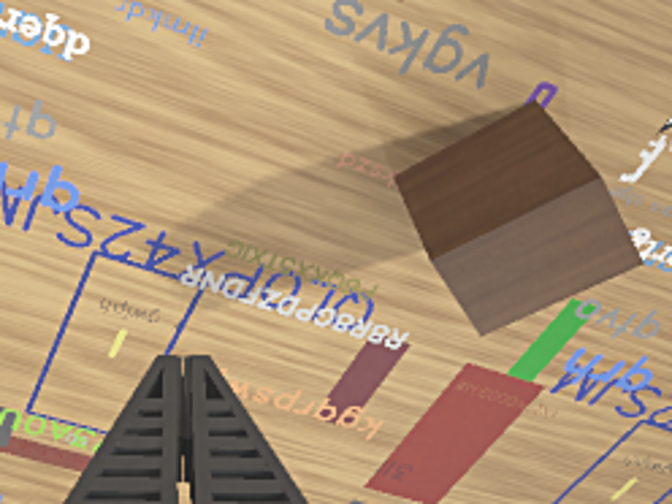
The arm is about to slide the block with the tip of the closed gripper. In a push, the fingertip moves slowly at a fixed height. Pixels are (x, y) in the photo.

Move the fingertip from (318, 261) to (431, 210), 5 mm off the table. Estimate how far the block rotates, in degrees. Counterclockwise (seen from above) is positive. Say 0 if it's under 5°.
0
